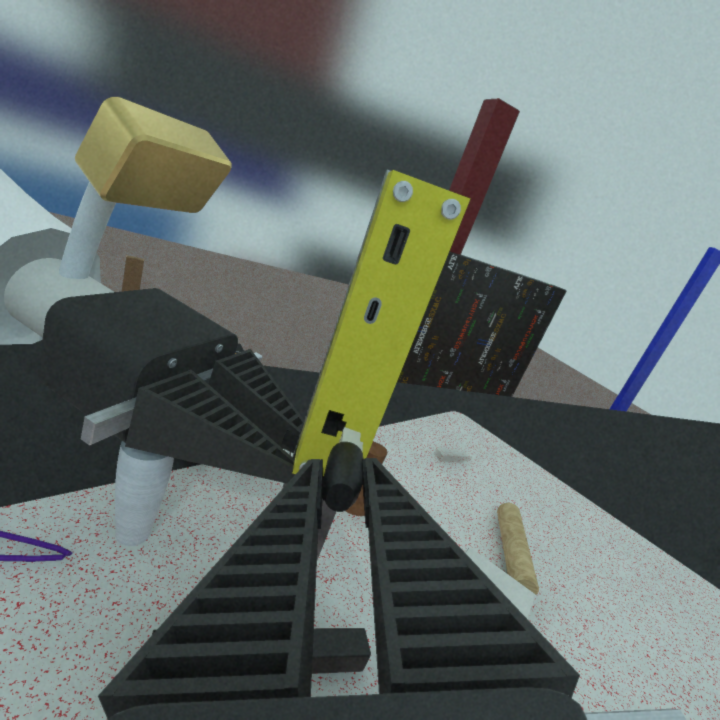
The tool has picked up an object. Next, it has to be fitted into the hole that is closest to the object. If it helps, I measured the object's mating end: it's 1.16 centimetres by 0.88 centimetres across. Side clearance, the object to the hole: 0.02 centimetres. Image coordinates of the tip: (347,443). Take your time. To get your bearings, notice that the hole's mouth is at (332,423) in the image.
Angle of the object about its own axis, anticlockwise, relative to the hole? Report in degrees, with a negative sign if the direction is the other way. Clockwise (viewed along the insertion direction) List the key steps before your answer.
Across its tip, its midline runs from (336,439) to (357,446)
Matched to the hole, that would run from (336,439) to (358,446)
So it's rolled about 2° clockwise
So: -2

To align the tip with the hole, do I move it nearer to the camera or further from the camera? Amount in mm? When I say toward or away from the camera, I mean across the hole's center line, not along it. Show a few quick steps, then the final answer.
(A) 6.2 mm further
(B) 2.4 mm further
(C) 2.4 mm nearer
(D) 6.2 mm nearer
Tip at (347,443), hole at (332,423)
Gap along the axis ≈ 18.6 mm
Pushed straight in, it lands at (347,419)
Its miss has a component of 4.8 px nearer to the camera
Scale that way ≈ 2.04 px/mm
Offset = 4.8 / 2.04 = 2.4 mm
So: B

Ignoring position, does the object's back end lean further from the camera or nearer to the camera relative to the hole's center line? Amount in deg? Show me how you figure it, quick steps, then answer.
Tip at (347,443)
30 mm back along its center line: (342,480)
If it were straight, that would be at (347,494)
The difference has a component of 13.2 px nearer to the camera
At about 2.55 px/mm, that's 13.2 / 2.55 = 5.2 mm
Its back end leans asin(5.2 / 30) = 10° that way, so its tip points further from the camera
So: nearer, 10°

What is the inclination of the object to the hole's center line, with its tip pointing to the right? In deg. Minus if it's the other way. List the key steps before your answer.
Tip at (347,443)
30 mm back along its center line: (342,480)
If it were straight, that would be at (347,494)
The difference has a component of 5.6 px to the left
At about 3.12 px/mm, that's 5.6 / 3.12 = 1.8 mm
Its back end leans asin(1.8 / 30) = 3° that way, so its tip points to the right
So: 3
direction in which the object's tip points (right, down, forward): [0.02, -0.20, 0.98]
